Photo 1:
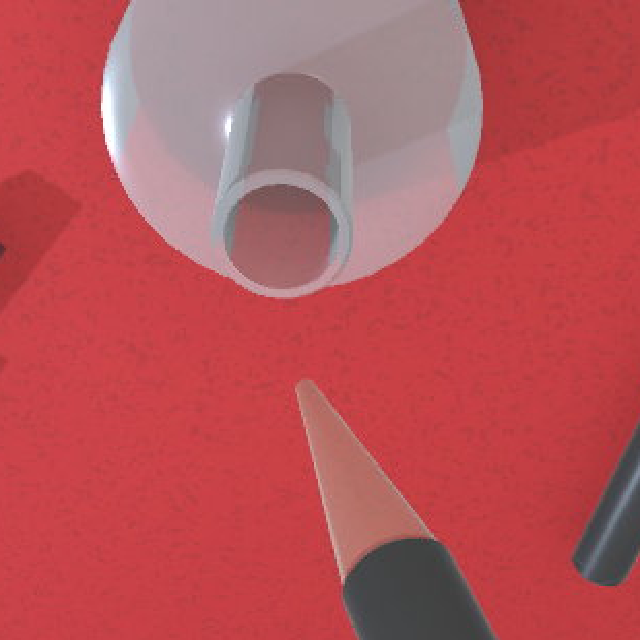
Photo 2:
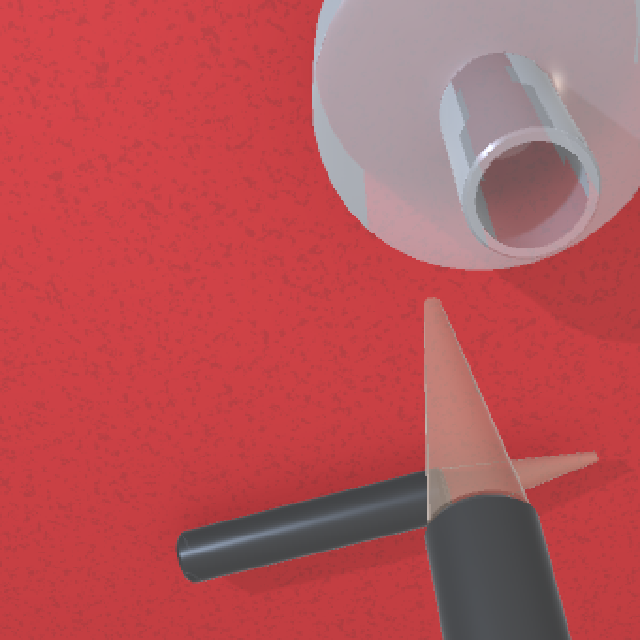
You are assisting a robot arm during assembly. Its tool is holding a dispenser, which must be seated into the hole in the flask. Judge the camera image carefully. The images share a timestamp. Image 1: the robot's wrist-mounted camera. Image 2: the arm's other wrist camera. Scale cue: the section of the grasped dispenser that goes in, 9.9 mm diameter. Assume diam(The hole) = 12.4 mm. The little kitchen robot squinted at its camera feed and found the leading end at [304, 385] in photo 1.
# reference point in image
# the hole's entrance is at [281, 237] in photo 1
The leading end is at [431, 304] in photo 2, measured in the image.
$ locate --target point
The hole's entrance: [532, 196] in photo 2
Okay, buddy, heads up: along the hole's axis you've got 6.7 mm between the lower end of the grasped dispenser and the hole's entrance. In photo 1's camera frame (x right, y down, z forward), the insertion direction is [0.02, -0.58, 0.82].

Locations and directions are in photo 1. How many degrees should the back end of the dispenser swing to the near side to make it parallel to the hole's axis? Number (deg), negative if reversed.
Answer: +3

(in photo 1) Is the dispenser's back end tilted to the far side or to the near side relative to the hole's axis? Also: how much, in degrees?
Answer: Far side, 3°

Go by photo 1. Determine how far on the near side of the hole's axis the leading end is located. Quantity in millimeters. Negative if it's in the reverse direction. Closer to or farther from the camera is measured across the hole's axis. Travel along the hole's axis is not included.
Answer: -14.3

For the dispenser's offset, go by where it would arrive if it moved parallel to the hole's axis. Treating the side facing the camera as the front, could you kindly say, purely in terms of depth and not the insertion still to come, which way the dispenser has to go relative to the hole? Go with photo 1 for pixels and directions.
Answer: Toward the front

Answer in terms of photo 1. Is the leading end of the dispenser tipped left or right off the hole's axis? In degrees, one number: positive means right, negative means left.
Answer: -18

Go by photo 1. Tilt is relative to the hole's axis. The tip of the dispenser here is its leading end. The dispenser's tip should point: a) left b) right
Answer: b

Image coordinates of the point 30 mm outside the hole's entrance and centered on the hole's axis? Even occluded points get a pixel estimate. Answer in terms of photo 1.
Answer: [267, 396]

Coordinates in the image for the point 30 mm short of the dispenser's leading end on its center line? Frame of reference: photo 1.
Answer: [399, 582]

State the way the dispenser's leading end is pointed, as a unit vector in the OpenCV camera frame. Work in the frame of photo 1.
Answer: [-0.29, -0.61, 0.74]

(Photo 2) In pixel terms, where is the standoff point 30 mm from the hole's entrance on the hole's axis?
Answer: [585, 327]

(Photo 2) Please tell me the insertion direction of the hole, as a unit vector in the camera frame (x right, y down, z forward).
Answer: [0.02, -0.58, 0.82]

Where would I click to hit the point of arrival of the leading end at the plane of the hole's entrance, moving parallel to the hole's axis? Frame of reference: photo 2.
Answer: [427, 277]

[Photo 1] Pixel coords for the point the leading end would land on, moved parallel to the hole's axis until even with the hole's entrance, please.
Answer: [305, 353]
